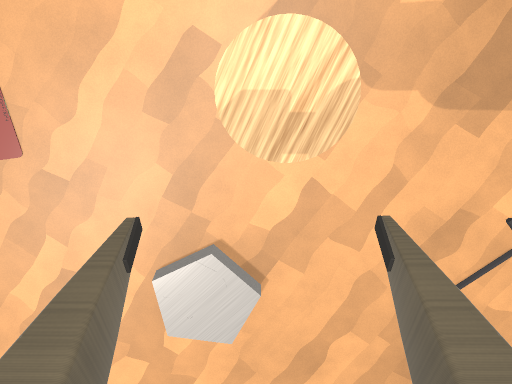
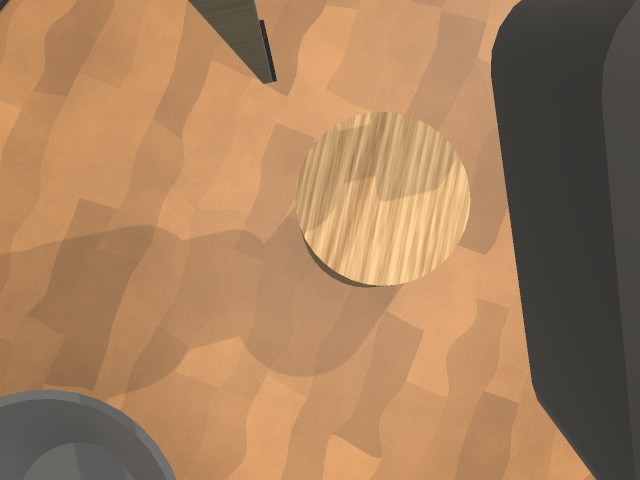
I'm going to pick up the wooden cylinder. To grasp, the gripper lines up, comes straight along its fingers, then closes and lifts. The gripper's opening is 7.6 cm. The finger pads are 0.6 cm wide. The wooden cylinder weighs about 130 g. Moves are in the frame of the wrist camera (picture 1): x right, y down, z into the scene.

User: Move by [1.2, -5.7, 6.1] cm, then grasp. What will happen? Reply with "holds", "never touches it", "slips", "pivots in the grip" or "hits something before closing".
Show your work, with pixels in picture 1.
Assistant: Open fingertips: [201, 92] and [363, 91]
Their height above the table: 5.0 cm
Way in: clear.
The fingers overlap it by 3.3 cm from their tips.
Width at the pads: 5.7 cm
Once gripped, the pads press on it head-on.
Weight: about 130 g
Center of mass: [282, 81]
The pads can hold that.
Answer: holds
